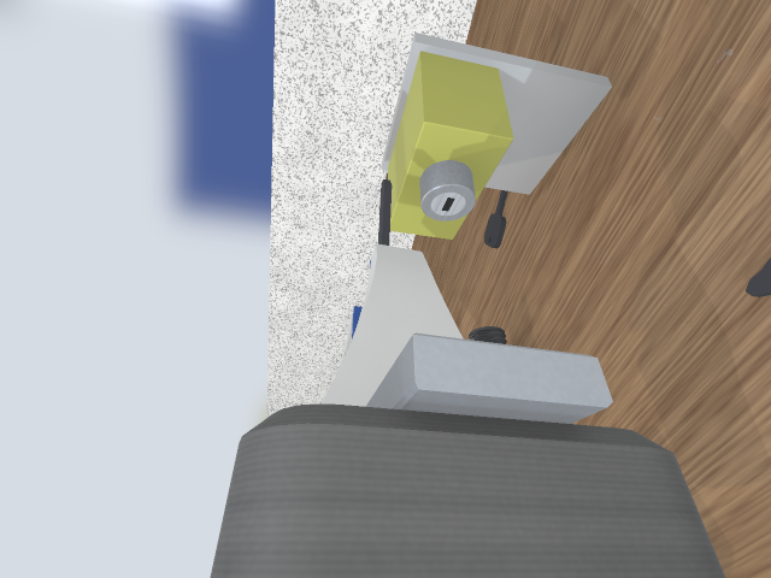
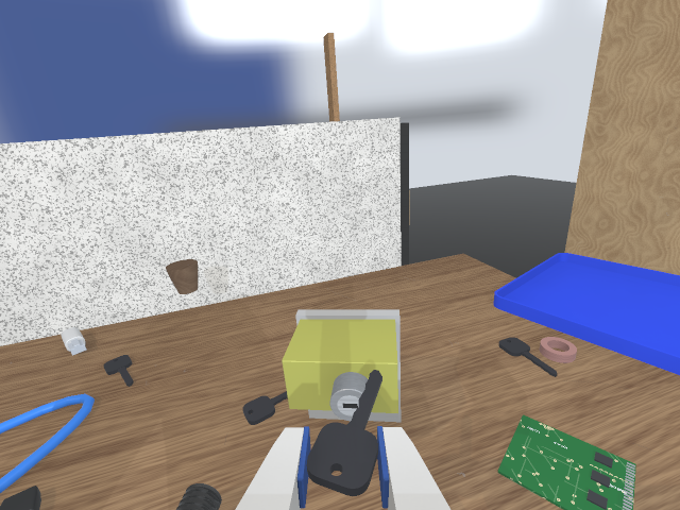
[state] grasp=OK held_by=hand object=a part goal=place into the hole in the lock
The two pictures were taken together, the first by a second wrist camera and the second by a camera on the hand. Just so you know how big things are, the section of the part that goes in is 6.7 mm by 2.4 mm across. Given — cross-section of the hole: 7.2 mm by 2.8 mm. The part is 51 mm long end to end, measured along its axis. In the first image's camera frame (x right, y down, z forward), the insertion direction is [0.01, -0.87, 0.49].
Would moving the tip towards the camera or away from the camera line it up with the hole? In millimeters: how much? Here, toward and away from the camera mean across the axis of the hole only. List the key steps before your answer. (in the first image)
The first image: tip at (386, 181), hole at (448, 204)
The second image: tip at (376, 372), hole at (350, 405)
Let g be the gap along the axis, d the offset away from the first image's camera, and s the offset to the right in the first image
s ≈ -20.8 mm
In the first image it looks -9.5 mm out along the axis: 0.75 g + 0.66 d + 0.06 s = -9.5
In the second image it looks 9.3 mm across the axis (right is positive): -0.89 d + 0.45 s = 9.3
Solving: g = 7.4 mm, d = -21.0 mm
So: away, 21.0 mm

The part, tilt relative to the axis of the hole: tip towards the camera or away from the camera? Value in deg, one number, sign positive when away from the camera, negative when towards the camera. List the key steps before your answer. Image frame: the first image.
If it were straight, the part would be seen about 45° from end-on
It's seen about 59° from end-on
Its tail end leans 59 - 45 = 14° away from the camera, so its tip points towards the camera
So: -14

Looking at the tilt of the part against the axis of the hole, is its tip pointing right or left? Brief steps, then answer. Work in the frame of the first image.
Tip at (386, 181)
20 mm back along its center line: (383, 239)
If it were straight, that would be at (385, 231)
The difference has a component of 3.6 px left
At about 3.34 px/mm, that's 3.6 / 3.34 = 1.1 mm
Its tail end leans asin(1.1 / 20) = 3° that way, so its tip points right
So: right

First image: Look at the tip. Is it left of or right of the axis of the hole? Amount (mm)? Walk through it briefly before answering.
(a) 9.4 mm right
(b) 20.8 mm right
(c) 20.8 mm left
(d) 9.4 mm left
Tip at (386, 181), hole at (448, 204)
Gap along the axis ≈ 7.2 mm
Pushed straight in, it lands at (386, 165)
Its miss has a component of 60.0 px left
Scale that way ≈ 2.89 px/mm
Offset = 60.0 / 2.89 = 20.8 mm
So: c
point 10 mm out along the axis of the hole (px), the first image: (450, 225)
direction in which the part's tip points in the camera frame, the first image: [0.04, -0.96, 0.27]
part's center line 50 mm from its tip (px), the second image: (332, 483)
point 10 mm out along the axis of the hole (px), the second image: (348, 422)
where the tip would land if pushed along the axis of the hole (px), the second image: (376, 361)

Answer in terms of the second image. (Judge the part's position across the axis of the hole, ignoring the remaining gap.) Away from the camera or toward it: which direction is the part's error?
Toward the camera.

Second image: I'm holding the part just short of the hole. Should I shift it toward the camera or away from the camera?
I should shift it away from the camera.

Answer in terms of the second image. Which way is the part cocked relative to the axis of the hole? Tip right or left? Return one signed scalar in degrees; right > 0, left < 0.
14
